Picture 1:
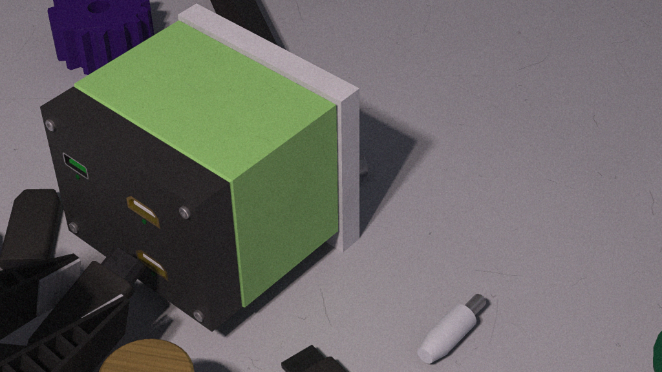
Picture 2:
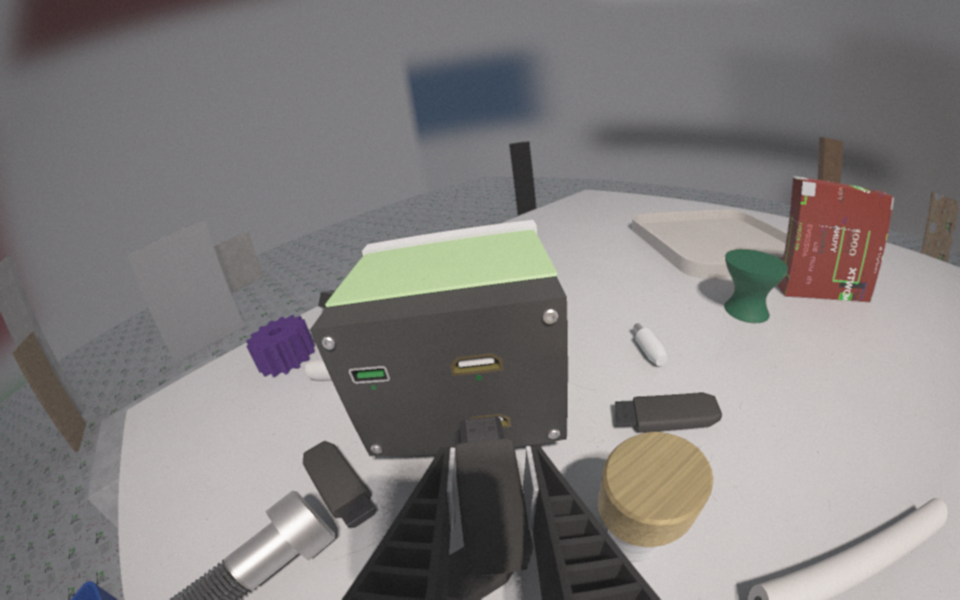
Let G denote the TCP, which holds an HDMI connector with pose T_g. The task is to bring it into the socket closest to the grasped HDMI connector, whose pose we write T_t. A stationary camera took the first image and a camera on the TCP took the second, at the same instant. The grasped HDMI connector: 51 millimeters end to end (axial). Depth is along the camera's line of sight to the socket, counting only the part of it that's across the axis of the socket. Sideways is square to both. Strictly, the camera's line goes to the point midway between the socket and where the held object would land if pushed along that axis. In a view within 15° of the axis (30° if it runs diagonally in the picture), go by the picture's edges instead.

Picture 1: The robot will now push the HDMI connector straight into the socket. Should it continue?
Not yet. Swing the HDMI connector's rear end 15° up in the image and 12° towards the camera, pivoting on its tip. Roll it 8° counterclockwise, as seen from its rear end. Move the HDMI connector 6.9 mm down in the image and 6.3 mm away from the camera. Then slide it straight in.
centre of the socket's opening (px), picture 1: (151, 263)
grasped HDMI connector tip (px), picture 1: (130, 255)
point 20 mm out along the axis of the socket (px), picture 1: (110, 294)
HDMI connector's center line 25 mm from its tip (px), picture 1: (86, 310)
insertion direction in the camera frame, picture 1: [0.66, -0.52, 0.55]
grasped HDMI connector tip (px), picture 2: (480, 420)
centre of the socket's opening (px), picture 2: (487, 422)
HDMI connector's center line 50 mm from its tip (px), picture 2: (501, 570)
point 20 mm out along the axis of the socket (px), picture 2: (488, 465)
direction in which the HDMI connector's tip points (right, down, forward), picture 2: [-0.12, -0.70, 0.70]
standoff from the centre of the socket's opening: 7.7 mm
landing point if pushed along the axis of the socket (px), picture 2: (479, 404)
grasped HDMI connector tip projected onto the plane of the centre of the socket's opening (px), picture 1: (146, 244)
